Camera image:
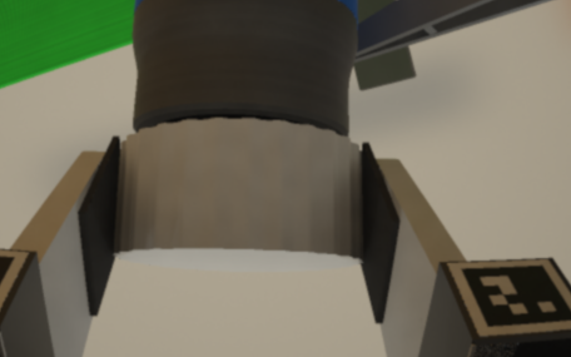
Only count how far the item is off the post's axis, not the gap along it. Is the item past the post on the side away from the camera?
Yes
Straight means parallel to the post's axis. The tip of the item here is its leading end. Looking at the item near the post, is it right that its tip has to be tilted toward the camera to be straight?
Yes
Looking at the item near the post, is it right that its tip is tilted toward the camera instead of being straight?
No
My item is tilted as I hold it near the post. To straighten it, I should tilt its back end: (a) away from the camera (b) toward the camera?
a
